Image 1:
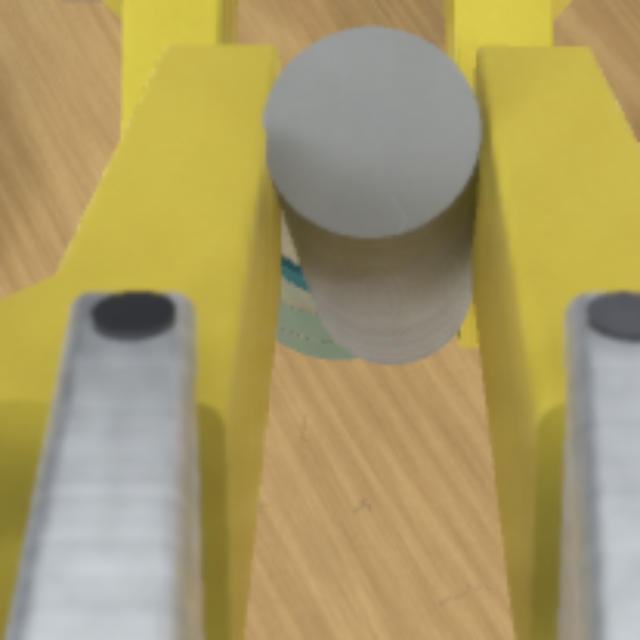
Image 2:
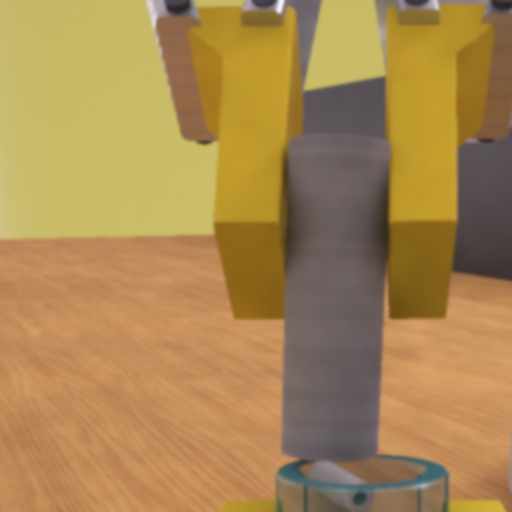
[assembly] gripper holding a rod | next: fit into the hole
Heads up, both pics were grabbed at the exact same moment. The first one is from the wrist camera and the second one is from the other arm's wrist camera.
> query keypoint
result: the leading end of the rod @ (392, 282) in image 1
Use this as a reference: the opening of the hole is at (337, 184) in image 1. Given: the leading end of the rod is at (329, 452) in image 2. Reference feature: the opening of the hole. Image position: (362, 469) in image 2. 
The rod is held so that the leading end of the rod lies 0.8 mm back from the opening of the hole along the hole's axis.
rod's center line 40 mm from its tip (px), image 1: (375, 163)
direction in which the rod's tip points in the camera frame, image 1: [0.05, 0.44, 0.90]
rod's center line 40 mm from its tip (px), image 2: (338, 199)
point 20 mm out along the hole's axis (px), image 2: (361, 337)
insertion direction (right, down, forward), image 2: [0.00, 0.99, 0.16]
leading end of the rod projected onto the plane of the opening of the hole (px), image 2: (329, 456)
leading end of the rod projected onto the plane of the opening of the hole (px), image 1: (392, 284)

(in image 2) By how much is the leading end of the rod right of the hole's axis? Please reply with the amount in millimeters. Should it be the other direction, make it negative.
-5.1

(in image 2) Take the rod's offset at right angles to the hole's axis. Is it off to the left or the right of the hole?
left

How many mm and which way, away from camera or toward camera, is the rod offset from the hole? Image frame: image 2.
10.4 mm away from the camera.

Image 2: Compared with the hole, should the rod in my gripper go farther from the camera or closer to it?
It should go closer to the camera.

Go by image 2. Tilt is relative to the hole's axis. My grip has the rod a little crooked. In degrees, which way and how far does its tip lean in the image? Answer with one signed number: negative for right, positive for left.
3°

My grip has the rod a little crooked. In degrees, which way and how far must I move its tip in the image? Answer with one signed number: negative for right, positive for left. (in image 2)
-3°
